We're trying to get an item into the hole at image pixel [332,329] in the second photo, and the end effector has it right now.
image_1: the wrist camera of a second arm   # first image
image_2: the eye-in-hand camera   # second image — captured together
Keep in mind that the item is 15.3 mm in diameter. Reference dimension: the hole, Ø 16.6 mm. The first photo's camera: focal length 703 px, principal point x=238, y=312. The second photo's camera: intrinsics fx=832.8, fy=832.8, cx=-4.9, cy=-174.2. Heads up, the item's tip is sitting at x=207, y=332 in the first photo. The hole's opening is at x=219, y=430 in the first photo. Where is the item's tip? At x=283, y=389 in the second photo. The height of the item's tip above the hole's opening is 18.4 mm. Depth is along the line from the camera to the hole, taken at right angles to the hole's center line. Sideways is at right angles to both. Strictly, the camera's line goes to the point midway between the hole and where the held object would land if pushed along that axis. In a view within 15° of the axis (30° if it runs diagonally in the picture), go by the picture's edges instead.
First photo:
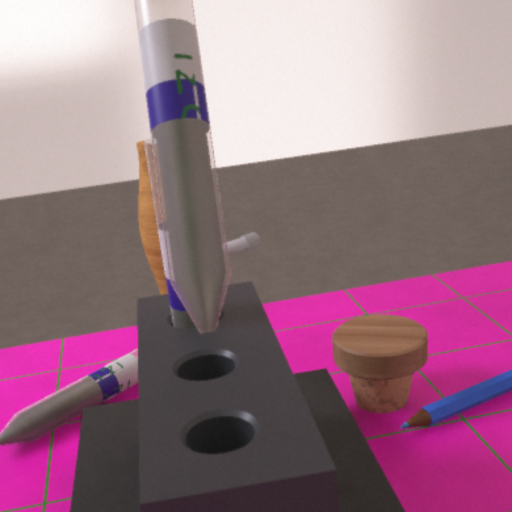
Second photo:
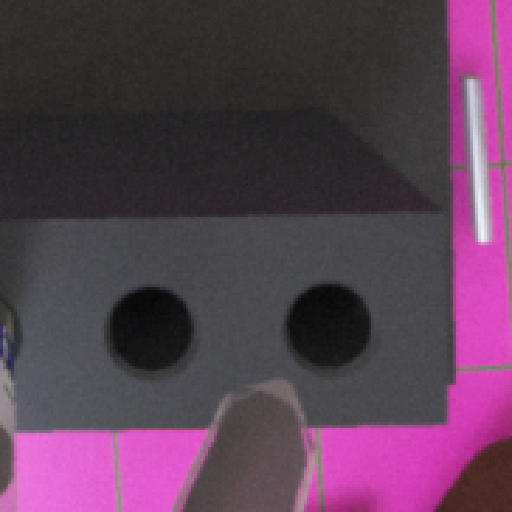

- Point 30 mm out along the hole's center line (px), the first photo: x=203, y=315
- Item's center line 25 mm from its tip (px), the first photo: x=194, y=234
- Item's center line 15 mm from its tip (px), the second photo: x=262, y=444
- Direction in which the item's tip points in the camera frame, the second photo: [0.51, 0.01, 0.86]
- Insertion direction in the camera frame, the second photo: [0.01, -0.01, 1.00]
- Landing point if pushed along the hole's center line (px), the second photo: x=251, y=325
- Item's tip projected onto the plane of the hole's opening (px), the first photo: x=216, y=397

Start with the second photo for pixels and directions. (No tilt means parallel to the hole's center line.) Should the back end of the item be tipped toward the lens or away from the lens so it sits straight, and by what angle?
Away from the lens, 17°

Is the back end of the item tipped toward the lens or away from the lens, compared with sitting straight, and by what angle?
Toward the lens, 17°

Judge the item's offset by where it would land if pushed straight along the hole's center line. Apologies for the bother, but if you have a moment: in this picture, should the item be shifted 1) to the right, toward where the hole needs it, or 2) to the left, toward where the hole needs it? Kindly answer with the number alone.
1

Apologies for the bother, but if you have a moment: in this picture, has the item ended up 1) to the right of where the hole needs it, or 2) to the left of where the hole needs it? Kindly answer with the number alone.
2

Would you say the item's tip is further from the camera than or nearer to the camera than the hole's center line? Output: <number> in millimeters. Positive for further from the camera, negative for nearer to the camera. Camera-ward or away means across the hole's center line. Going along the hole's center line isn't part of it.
-8.5

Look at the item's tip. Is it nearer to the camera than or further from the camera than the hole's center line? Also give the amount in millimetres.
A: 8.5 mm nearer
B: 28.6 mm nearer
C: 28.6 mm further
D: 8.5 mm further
A

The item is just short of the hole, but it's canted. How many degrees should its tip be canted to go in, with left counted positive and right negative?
+26°

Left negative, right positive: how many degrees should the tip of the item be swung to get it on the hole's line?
-26°

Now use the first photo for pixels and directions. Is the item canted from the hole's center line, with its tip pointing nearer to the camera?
Yes
